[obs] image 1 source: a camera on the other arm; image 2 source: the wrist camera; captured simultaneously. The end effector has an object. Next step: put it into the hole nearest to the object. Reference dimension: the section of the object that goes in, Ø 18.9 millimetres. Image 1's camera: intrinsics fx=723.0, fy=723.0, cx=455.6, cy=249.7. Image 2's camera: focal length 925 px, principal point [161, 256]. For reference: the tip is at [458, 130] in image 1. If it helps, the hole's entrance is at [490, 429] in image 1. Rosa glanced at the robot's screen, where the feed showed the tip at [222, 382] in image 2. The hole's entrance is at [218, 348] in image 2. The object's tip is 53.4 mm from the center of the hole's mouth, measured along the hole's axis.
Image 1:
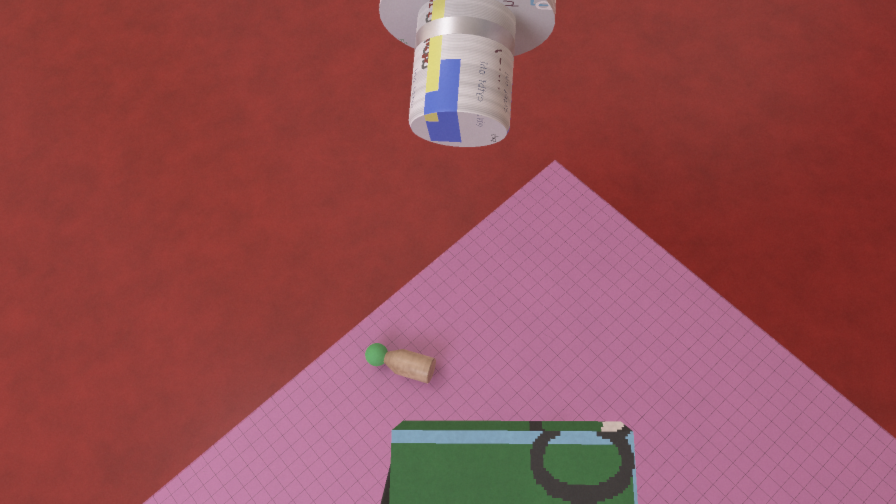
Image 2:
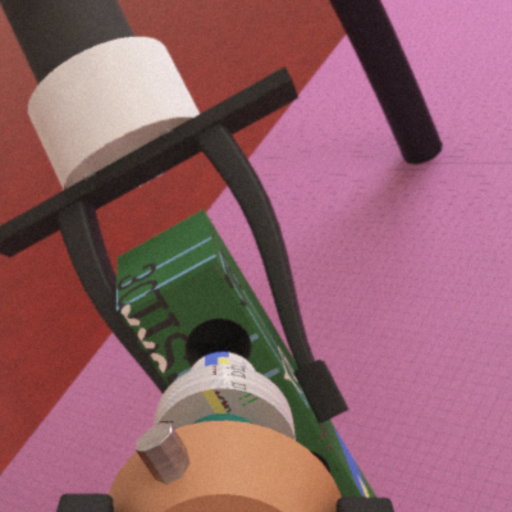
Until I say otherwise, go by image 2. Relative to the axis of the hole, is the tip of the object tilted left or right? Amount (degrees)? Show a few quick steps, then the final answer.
Tip at [222, 382]
50 mm back along its center line: [223, 492]
If it were straight, that would be at [246, 501]
The difference has a component of 20.8 px left
At about 4.63 px/mm, that's 20.8 / 4.63 = 4.5 mm
Its back end leans asin(4.5 / 50) = 5° that way, so its tip points right
Answer: 5 degrees right
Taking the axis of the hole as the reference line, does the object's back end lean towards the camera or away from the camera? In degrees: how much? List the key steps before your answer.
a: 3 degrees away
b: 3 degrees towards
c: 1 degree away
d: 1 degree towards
Tip at [222, 382]
50 mm back along its center line: [223, 492]
If it were straight, that would be at [246, 501]
The difference has a component of 11.4 px towards the camera
At about 3.78 px/mm, that's 11.4 / 3.78 = 3.0 mm
Its back end leans asin(3.0 / 50) = 3° that way, so its tip points away from the camera
Answer: b
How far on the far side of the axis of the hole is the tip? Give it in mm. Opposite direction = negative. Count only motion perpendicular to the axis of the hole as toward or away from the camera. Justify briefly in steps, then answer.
Image 2: tip at [222, 382], hole at [218, 348]
Image 1: tip at [458, 130], hole at [490, 429]
Let g be the gap along the axis, d the offset away from image 2's camera, and s the offset to the right in image 2
s ≈ -0.7 mm
In image 2 it looks 9.1 mm out along the axis: 0.49 g + 0.87 d = 9.1
In image 1 it looks 54.2 mm out along the axis: 1.0 g - 0.05 d - 0.02 s = 54.2
Solving: g = 53.2 mm, d = -19.5 mm
Answer: -19.5
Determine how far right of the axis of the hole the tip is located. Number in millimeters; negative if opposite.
-0.7
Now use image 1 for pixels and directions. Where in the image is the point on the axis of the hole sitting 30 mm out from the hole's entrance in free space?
[489, 276]
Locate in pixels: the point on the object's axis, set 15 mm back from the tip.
[464, 56]
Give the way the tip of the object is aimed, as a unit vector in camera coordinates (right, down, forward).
[-0.07, 0.98, -0.20]
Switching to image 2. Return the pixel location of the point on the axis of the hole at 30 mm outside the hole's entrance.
[228, 396]
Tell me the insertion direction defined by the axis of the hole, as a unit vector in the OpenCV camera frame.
[-0.04, -0.39, 0.92]
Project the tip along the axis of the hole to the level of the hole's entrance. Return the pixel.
[205, 296]
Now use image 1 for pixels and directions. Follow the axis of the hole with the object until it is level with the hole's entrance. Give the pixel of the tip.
[456, 423]
